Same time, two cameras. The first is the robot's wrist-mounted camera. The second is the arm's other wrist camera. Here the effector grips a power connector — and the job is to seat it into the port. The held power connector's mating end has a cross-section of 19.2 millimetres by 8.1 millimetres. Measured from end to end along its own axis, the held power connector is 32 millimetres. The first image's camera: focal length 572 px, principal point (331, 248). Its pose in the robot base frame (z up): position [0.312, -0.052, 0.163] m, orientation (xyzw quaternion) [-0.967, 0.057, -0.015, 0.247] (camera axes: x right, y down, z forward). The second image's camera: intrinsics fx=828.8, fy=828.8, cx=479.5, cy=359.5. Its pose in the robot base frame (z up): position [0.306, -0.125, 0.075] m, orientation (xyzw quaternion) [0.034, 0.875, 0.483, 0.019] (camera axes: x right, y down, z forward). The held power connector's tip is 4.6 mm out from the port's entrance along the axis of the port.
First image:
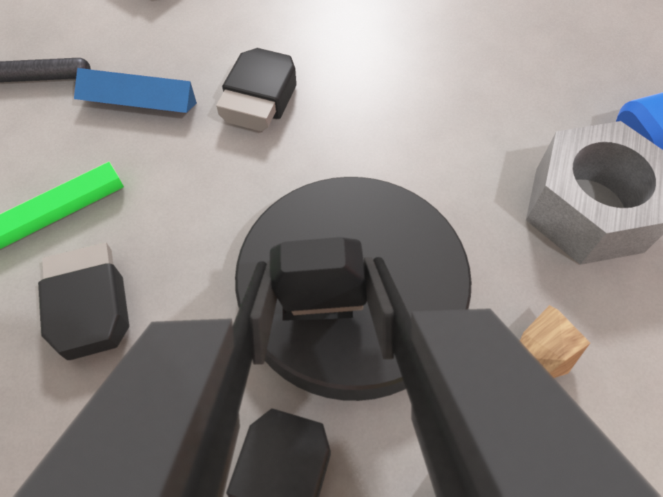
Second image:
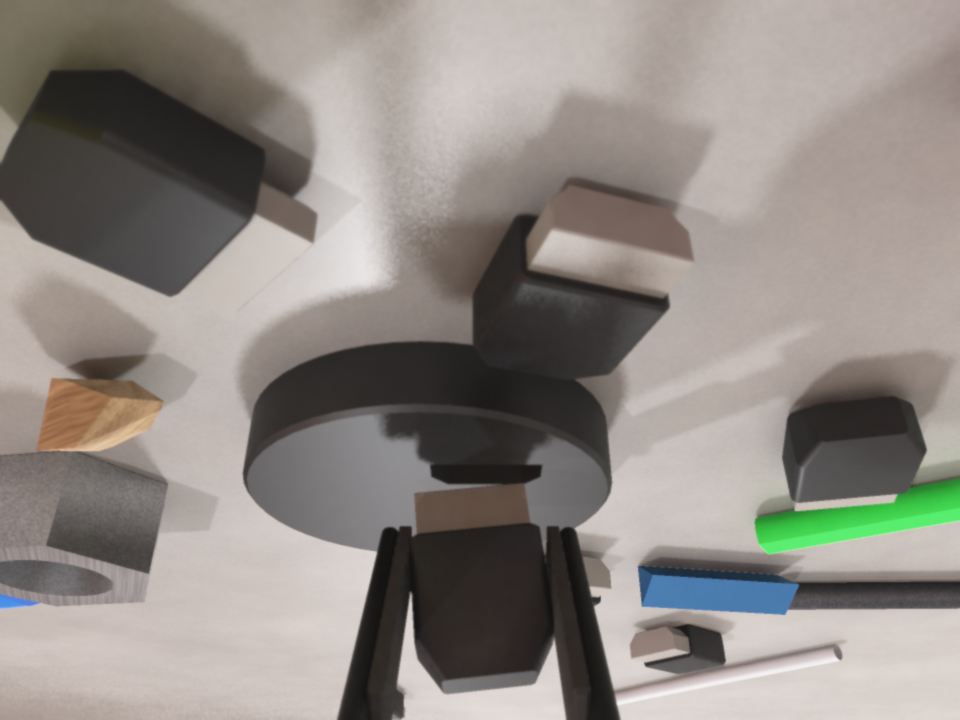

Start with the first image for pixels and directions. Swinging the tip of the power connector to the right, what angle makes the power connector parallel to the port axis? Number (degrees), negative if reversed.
-6
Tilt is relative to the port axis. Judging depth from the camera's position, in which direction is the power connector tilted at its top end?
Toward the camera's position
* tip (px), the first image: (327, 298)
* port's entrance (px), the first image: (317, 304)
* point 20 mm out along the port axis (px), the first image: (315, 273)
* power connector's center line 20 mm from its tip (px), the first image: (318, 273)
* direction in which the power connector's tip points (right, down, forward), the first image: [0.10, 0.40, 0.91]
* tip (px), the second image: (469, 498)
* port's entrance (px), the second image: (486, 474)
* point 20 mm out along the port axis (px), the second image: (486, 584)
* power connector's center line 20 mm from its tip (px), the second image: (481, 607)
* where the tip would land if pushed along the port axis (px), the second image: (469, 474)
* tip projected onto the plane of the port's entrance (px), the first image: (327, 305)
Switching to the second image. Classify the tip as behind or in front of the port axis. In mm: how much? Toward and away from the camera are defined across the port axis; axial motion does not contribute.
0 mm
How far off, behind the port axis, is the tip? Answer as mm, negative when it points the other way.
0
